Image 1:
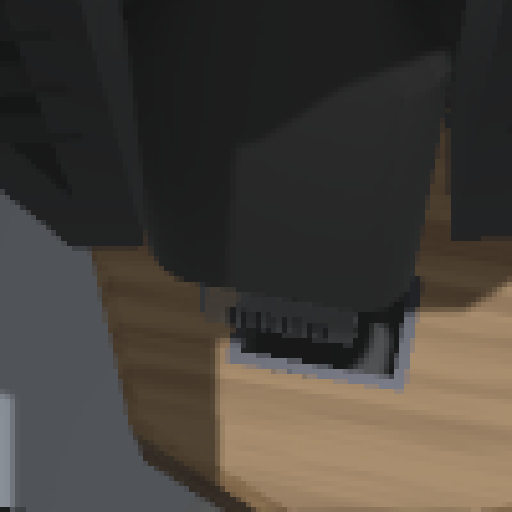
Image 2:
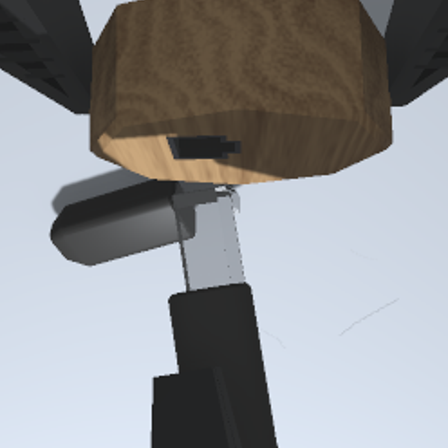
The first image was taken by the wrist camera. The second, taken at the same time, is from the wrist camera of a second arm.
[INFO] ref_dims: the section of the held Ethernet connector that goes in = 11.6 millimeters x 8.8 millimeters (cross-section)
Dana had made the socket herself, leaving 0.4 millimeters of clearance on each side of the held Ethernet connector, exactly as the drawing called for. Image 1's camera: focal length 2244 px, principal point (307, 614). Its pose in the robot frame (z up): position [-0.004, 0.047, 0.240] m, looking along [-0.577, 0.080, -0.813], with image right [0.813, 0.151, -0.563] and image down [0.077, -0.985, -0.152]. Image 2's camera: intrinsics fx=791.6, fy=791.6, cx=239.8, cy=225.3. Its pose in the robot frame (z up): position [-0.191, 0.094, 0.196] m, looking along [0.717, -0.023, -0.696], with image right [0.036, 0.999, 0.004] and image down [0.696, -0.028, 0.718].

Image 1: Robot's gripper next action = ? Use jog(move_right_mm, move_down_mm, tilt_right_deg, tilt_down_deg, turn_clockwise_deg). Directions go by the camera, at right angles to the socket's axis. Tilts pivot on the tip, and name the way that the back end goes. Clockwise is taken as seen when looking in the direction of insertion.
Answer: jog(3.1, 0.1, -1, 8, 0)
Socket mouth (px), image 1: (325, 320)
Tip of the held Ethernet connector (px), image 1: (284, 293)
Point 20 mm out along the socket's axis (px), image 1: (327, 260)
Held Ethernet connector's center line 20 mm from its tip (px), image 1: (289, 187)
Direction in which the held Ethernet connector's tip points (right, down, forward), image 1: [-0.02, 0.21, 0.98]
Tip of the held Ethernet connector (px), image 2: (195, 198)
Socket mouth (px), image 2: (198, 148)
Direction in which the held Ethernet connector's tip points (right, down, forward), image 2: [-0.16, -0.97, 0.16]
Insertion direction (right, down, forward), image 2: [-0.02, -0.99, 0.16]
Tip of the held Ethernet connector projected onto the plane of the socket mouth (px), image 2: (194, 143)
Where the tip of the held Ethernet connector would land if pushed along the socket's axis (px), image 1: (286, 318)
